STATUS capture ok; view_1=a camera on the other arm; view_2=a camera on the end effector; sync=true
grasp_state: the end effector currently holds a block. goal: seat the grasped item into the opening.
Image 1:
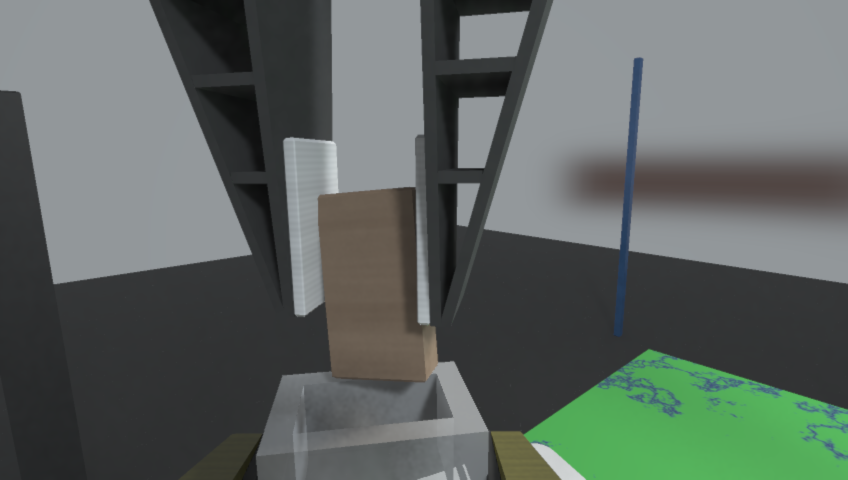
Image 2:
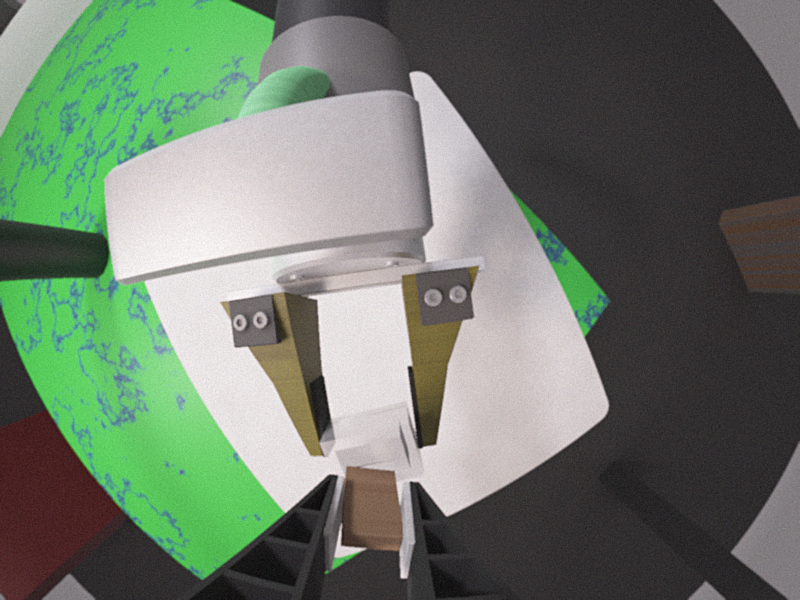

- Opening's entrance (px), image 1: (373, 400)
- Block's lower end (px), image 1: (386, 373)
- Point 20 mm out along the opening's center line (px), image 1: (369, 287)
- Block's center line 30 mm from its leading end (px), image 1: (372, 207)
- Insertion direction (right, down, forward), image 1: [0.01, 0.98, 0.18]
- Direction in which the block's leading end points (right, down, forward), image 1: [0.07, 0.99, 0.08]
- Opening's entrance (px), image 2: (372, 460)
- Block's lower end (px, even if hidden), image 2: (369, 475)
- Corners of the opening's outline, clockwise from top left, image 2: (334, 450), (399, 436), (410, 469), (347, 482)
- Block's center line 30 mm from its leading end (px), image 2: (371, 535)
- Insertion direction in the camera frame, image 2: [-0.03, -0.04, 1.00]
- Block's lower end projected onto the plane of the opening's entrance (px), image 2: (369, 471)
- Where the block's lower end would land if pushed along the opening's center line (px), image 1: (386, 385)

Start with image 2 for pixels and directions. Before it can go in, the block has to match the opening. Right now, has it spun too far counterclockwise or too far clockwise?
clockwise

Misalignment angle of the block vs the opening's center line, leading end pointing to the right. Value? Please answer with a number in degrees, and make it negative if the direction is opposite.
-5

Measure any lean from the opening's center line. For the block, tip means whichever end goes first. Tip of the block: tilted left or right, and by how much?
Left by 5°

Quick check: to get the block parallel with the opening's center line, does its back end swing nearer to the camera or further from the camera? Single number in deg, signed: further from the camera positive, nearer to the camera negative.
-5

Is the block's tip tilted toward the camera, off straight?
Yes.

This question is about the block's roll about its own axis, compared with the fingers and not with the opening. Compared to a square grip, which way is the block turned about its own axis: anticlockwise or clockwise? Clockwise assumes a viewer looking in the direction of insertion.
Clockwise

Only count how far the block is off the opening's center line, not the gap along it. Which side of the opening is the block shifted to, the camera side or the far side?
The far side, 5.1 mm.

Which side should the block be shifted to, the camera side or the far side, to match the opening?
The camera side, 5.1 mm.

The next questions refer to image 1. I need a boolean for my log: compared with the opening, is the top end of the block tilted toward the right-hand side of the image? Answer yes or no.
no

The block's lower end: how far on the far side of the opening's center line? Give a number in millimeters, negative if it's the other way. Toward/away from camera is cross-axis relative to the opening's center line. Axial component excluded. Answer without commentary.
4.5
